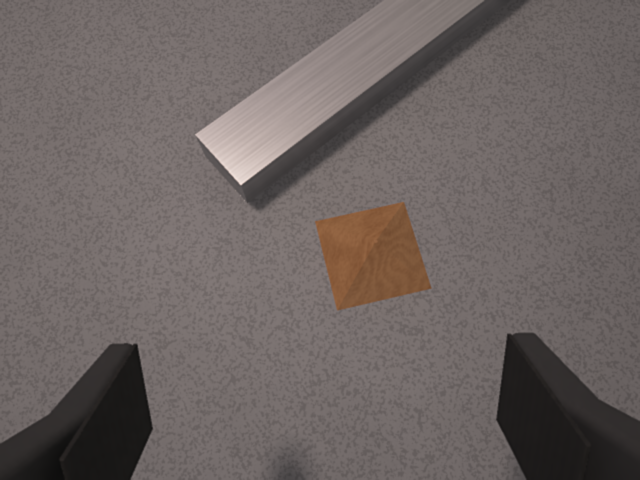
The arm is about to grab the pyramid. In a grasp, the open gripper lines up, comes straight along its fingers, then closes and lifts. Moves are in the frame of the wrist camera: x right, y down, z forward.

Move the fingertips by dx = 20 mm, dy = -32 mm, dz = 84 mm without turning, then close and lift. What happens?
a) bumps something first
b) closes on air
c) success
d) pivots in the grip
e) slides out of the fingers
e
